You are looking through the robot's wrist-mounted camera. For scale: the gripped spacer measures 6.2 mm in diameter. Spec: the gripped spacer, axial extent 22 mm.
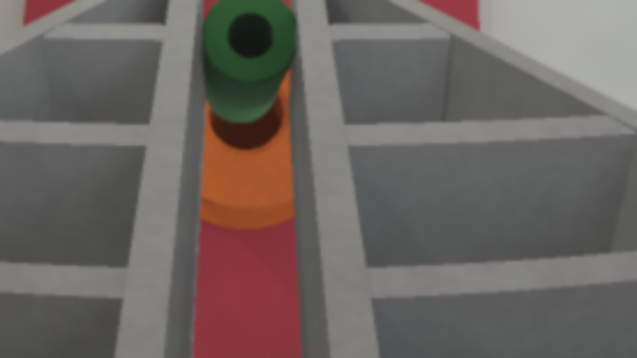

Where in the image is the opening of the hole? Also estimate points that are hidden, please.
(245, 112)
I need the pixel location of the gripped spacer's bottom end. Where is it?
(239, 86)
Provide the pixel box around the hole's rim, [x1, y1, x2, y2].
[208, 75, 283, 149]
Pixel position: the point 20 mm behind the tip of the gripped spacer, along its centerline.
(249, 41)
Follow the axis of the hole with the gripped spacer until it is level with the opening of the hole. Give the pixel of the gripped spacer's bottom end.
(241, 116)
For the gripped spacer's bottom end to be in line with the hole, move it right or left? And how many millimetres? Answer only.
0 mm
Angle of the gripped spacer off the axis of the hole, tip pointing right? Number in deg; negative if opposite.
-2
